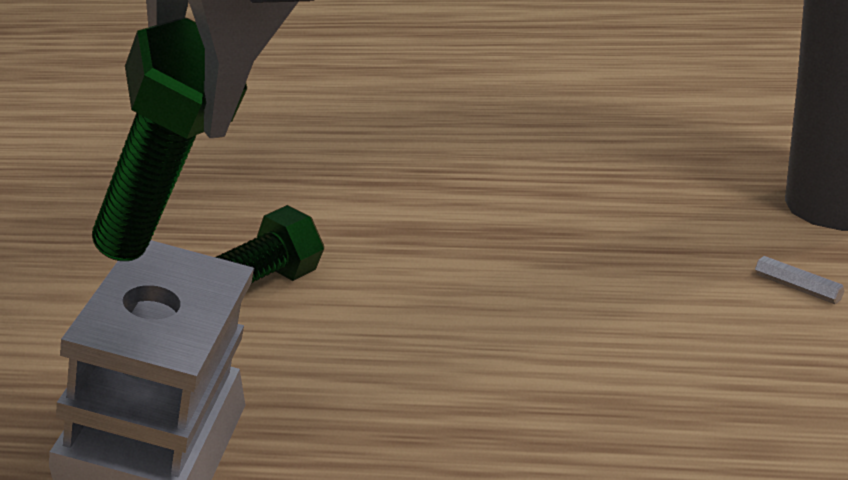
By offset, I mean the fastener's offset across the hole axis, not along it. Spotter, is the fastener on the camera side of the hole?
Yes
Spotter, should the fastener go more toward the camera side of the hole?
No
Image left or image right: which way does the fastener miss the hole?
Image left
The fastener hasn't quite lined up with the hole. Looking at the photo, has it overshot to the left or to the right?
It has overshot to the left.
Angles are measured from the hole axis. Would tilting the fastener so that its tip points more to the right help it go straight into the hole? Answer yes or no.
yes
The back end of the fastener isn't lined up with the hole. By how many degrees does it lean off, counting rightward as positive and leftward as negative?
+11°
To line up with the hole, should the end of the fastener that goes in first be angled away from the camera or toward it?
toward
